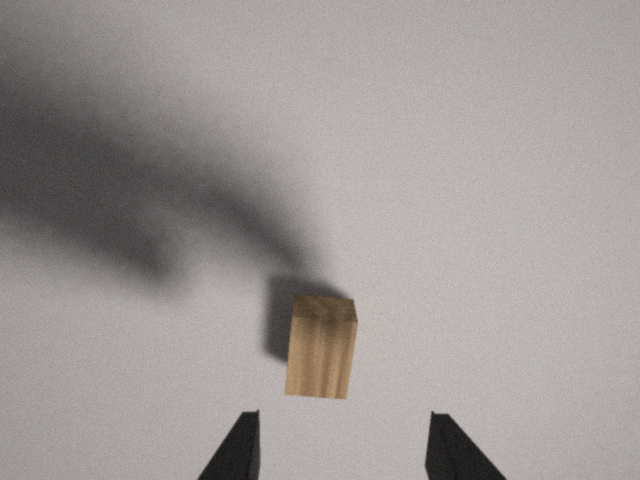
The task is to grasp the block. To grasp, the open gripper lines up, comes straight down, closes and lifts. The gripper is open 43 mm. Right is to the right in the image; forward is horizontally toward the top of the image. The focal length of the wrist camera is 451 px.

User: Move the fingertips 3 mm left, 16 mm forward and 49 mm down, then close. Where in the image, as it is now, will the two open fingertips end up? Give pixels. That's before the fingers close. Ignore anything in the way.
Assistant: (265, 296) and (388, 298)

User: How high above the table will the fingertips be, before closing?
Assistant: 6 mm

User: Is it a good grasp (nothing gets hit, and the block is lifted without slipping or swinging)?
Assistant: Yes

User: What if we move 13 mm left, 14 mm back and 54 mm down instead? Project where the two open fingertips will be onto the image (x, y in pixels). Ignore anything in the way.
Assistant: (243, 364) and (357, 365)

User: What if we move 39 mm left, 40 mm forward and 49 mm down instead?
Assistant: (151, 231) and (283, 234)

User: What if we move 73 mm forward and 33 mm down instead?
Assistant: (262, 134) and (418, 138)
